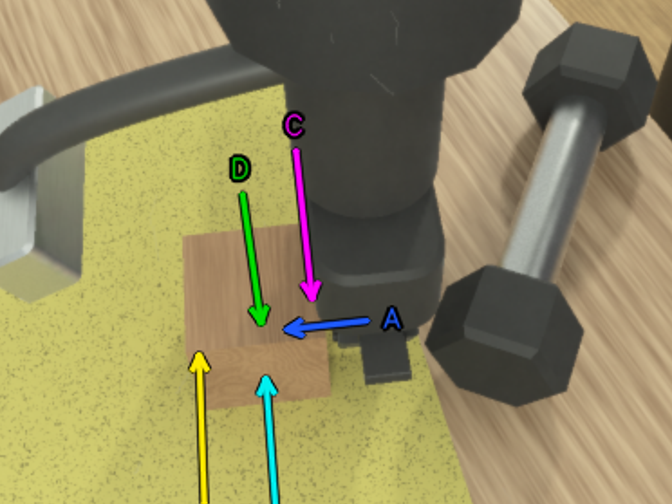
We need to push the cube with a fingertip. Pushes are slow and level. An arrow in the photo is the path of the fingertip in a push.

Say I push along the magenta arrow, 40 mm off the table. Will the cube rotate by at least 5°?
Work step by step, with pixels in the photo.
The push goes from (296, 150) to (312, 298).
In the photo, it goes mostly down.
The center of mass is at (258, 317). Projected to the push's height, it's at (254, 297).
The push's line passes right of the center of mass.
Pushing down, right of the center of mass, turns it clockwise.
Answer: Yes.
